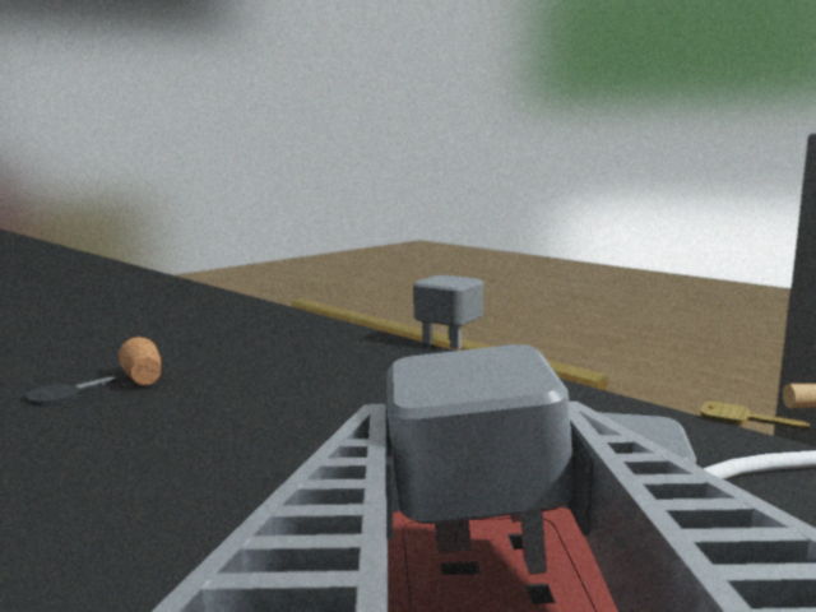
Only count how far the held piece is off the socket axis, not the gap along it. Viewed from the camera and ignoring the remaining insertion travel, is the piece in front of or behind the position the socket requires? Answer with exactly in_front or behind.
in_front

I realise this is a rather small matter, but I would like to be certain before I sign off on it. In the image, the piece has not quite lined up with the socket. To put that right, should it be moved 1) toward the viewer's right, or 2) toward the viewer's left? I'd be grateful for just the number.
1

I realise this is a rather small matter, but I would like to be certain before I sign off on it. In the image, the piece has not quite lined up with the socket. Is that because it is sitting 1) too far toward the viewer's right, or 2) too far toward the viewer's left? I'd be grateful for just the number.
2

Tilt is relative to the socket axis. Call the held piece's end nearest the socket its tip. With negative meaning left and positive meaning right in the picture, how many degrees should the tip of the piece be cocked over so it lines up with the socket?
-6°

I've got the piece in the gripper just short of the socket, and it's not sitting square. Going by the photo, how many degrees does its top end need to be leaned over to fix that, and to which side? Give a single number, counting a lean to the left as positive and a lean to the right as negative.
-6°
